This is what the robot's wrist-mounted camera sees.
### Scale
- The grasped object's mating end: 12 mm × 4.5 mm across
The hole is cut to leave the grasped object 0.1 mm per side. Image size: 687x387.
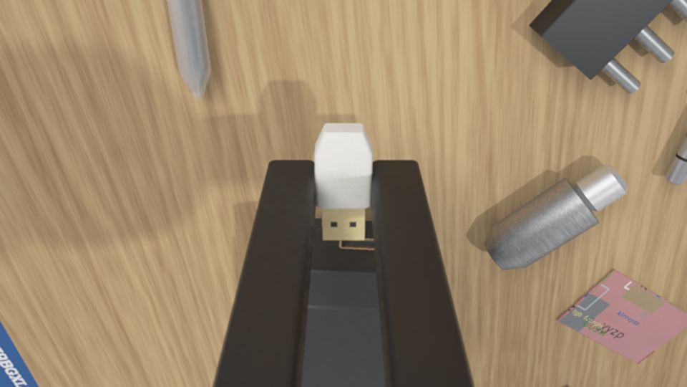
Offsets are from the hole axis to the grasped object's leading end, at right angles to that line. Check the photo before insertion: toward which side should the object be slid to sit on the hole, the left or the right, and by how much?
The right, 5.2 mm
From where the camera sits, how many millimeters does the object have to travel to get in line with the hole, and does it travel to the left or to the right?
5.2 mm, to the right
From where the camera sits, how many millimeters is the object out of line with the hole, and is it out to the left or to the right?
5.2 mm, to the left
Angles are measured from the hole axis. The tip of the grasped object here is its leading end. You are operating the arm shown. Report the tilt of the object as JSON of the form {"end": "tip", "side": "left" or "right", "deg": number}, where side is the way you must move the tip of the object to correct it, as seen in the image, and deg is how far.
{"end": "tip", "side": "left", "deg": 3}
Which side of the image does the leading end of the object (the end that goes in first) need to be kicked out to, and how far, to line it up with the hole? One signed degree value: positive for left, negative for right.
3°
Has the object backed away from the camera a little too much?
No
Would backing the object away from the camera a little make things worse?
No
